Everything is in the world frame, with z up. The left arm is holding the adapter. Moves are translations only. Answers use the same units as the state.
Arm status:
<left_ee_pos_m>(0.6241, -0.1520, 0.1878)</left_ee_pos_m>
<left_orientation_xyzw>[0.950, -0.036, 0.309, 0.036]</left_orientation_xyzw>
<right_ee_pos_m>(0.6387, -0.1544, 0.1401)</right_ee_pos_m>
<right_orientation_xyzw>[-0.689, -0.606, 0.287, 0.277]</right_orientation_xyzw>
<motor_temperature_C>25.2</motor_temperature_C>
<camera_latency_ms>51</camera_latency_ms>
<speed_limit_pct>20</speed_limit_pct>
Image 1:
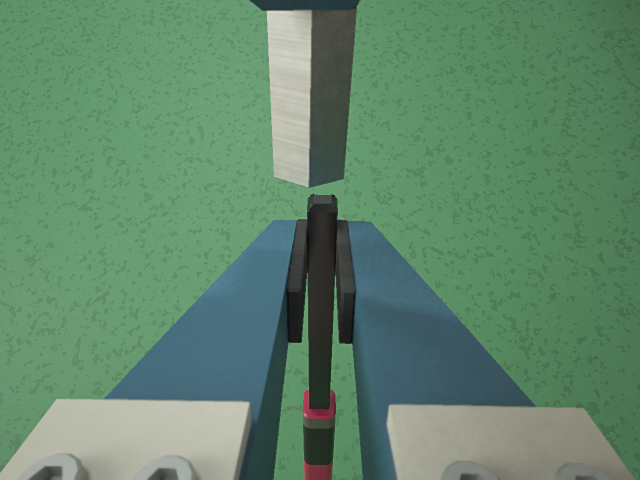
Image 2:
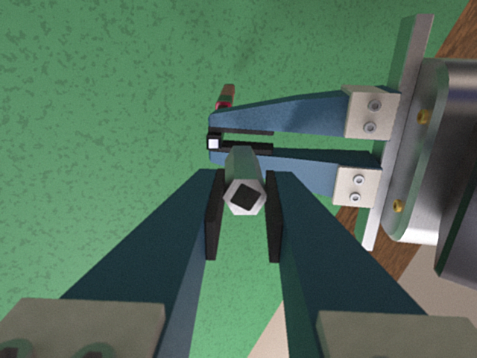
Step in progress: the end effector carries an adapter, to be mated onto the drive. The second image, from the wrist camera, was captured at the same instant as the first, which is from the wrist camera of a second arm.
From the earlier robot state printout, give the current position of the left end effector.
(0.6241, -0.1520, 0.1878)

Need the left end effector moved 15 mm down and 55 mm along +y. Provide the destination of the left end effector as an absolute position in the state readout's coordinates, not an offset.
(0.6241, -0.0970, 0.1728)
